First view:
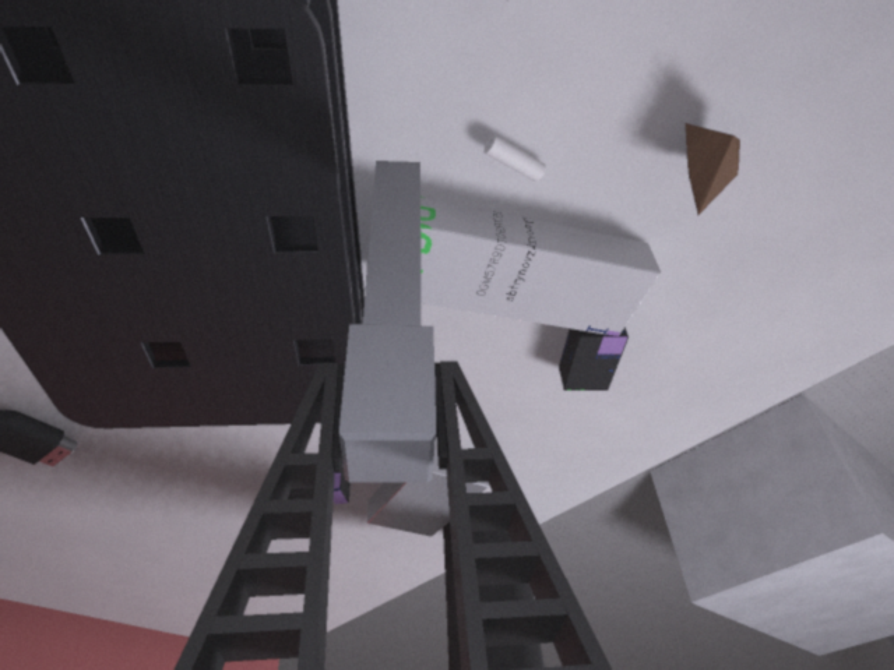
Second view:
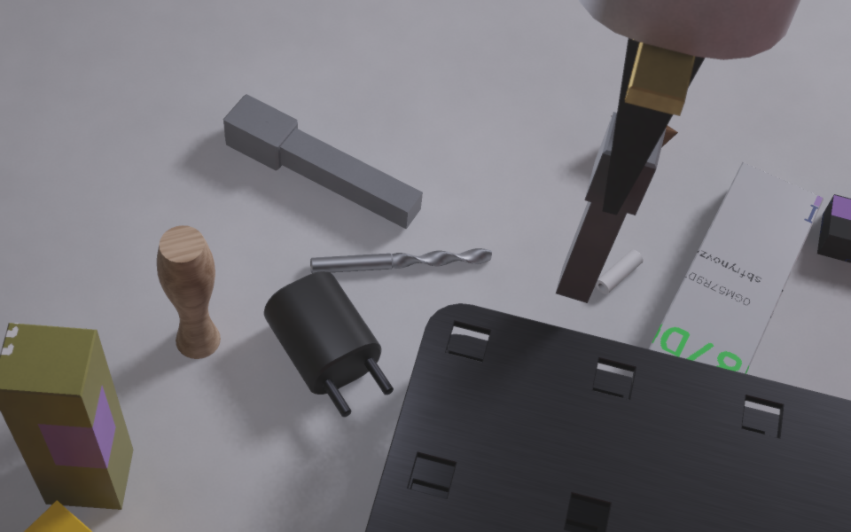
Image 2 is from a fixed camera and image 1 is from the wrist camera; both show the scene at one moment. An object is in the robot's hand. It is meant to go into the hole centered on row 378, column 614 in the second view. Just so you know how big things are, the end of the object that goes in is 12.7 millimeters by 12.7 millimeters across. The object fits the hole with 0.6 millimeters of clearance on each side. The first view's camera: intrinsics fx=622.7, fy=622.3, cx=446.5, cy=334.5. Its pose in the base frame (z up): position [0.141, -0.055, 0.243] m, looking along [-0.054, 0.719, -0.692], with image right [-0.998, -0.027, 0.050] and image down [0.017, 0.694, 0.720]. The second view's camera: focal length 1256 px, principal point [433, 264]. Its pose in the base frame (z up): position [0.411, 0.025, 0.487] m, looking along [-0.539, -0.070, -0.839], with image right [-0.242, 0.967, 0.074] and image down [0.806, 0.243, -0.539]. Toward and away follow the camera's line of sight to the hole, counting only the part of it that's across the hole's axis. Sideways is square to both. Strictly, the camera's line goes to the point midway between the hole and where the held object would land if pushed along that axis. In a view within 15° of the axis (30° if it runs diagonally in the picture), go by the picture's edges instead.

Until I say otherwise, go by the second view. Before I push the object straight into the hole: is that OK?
Not yet. Tilt the object's tail end 3° to the left, pivoting on its tip. Shift the object 25.8 mm to the right and 31.1 mm nearer to the camera. Then push it straight in.
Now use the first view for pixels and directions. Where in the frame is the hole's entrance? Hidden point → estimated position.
[293, 235]
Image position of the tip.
[398, 180]
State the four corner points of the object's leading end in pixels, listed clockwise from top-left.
[375, 160], [420, 161], [419, 198], [376, 197]
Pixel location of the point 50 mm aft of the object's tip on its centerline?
[393, 301]
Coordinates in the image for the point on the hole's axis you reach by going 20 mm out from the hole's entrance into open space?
[284, 276]
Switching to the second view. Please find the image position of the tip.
[574, 284]
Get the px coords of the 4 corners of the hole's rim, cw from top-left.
[599, 357], [635, 367], [629, 399], [592, 389]
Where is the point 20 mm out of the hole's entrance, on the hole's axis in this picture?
[625, 352]
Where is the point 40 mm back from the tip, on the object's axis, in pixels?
[598, 228]
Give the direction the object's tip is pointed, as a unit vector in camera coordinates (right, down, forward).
[-0.11, 0.51, 0.85]
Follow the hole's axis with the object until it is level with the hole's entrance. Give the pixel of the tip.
[573, 288]
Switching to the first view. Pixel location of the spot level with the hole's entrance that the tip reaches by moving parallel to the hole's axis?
[398, 174]
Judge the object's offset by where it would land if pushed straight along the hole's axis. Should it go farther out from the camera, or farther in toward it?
Farther out from the camera, 27.6 mm.
